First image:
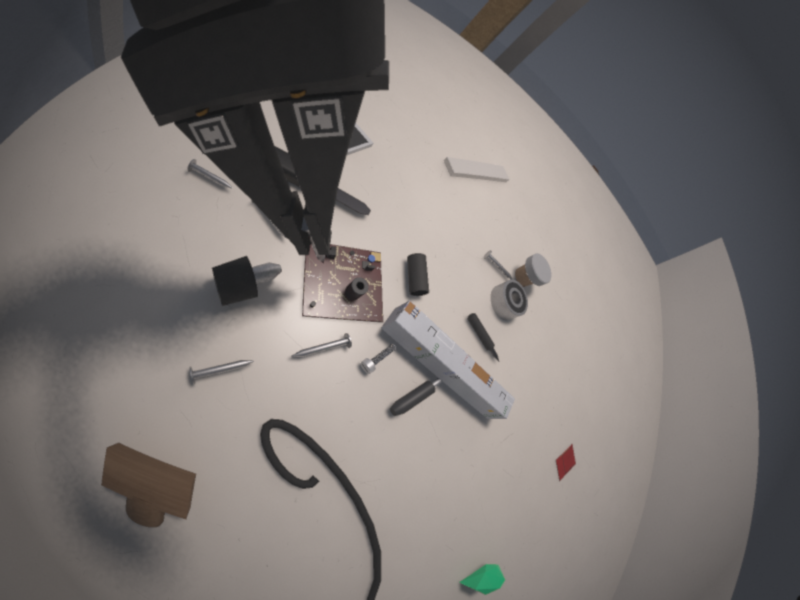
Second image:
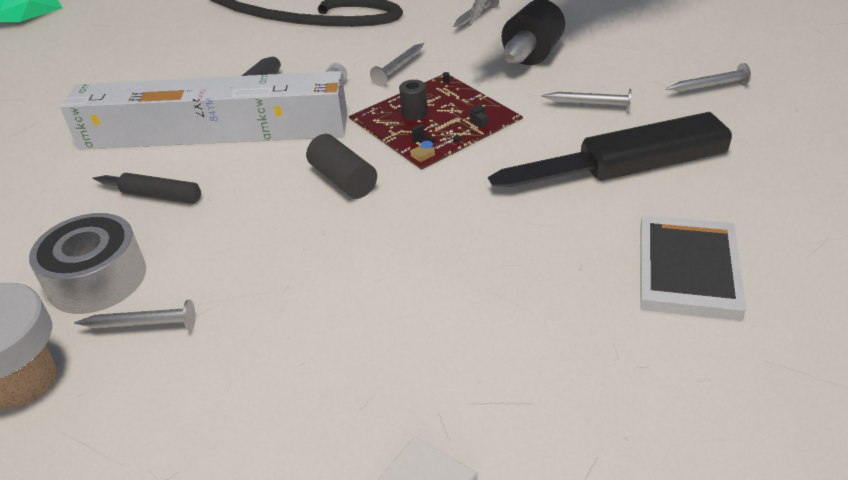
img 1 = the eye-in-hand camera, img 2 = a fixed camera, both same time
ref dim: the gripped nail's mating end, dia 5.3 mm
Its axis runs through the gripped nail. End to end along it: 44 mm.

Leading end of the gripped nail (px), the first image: (323, 262)
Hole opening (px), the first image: (360, 285)
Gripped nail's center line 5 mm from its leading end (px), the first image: (321, 259)
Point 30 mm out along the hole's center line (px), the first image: (377, 271)
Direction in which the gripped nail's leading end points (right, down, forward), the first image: [0.00, 0.40, 0.91]
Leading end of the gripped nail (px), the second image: (469, 26)
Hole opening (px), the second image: (412, 85)
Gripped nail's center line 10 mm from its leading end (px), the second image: (477, 7)
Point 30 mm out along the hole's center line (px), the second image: (408, 29)
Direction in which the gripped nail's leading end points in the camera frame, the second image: [-0.37, 0.81, 0.45]
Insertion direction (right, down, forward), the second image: [0.06, 0.75, 0.66]
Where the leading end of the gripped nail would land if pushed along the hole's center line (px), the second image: (470, 65)
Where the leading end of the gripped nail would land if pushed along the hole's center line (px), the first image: (315, 274)
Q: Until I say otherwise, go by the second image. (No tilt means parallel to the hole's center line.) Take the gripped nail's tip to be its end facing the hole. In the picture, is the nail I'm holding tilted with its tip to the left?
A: Yes
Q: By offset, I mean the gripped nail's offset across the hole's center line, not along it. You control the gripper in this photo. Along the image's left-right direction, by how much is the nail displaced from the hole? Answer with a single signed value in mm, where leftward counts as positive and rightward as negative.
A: -30 mm
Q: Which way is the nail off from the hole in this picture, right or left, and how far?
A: Right, 30 mm
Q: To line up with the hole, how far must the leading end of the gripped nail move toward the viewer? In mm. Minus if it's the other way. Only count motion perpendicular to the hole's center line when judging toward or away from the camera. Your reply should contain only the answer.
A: 18
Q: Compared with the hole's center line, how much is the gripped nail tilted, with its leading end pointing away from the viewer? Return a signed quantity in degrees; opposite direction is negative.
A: -12.1
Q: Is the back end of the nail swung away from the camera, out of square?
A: Yes
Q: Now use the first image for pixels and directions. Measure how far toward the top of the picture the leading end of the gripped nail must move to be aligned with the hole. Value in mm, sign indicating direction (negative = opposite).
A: -3
